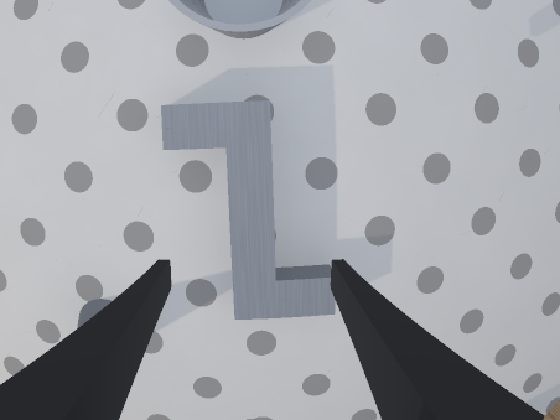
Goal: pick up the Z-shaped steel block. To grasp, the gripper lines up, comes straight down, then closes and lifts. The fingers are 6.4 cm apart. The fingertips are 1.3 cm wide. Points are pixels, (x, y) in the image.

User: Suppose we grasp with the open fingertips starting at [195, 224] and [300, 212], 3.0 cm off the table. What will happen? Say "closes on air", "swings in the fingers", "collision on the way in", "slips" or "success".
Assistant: closes on air
